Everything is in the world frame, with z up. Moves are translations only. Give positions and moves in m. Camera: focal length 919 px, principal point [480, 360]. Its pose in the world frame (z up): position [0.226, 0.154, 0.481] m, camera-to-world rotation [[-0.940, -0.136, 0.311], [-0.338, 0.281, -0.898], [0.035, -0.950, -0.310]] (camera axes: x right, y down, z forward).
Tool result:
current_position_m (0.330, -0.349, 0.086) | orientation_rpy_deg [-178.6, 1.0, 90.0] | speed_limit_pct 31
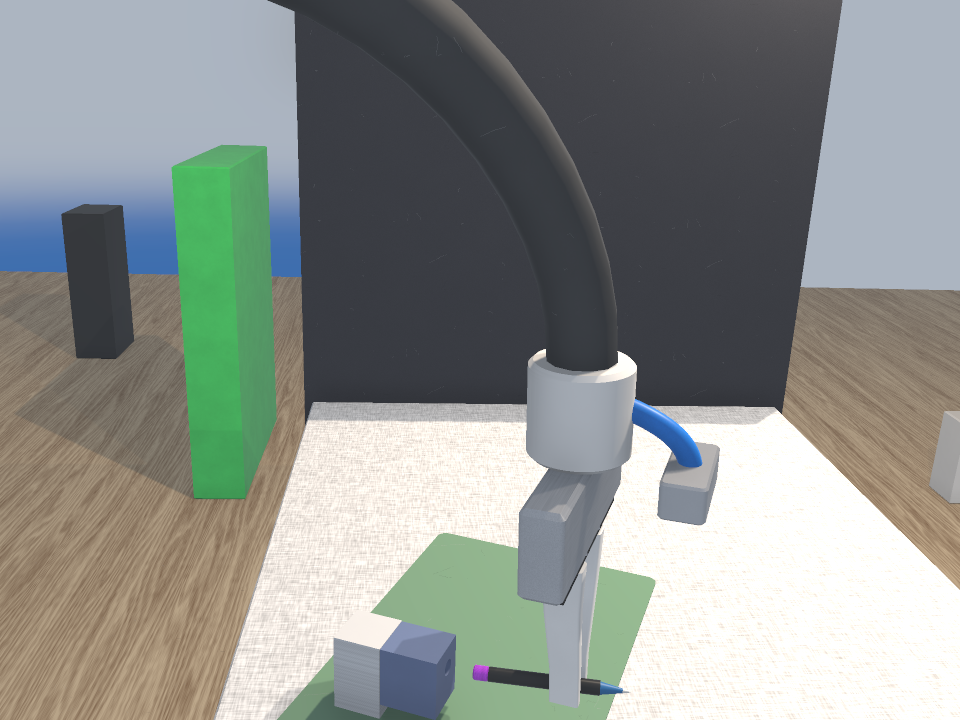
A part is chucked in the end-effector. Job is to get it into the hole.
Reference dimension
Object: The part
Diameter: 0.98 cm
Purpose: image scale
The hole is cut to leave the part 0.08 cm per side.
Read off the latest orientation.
[-178.6, 1.0, 90.0]

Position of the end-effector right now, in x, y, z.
(0.330, -0.349, 0.086)
